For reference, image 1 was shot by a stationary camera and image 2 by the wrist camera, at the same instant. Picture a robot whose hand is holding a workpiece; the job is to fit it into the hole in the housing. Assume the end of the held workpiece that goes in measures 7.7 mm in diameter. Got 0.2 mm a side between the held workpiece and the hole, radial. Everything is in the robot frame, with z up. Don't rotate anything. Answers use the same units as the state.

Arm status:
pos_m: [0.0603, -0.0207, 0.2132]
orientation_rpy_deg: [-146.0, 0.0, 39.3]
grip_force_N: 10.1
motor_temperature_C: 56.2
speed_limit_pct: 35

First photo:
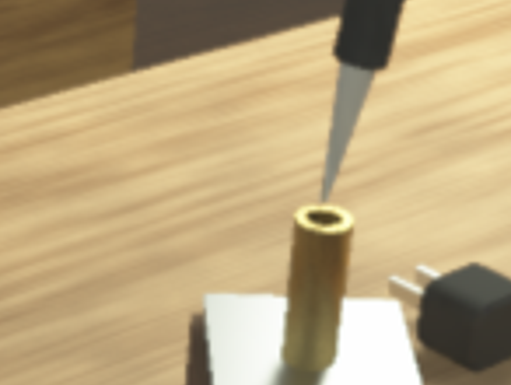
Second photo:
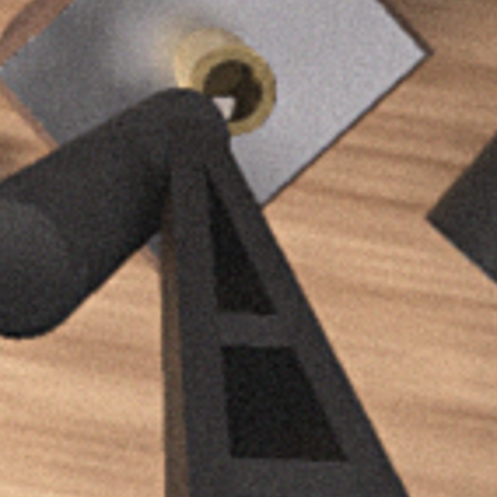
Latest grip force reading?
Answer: 10.1 N
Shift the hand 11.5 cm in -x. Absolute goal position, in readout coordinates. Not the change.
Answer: [-0.0547, -0.0207, 0.2132]
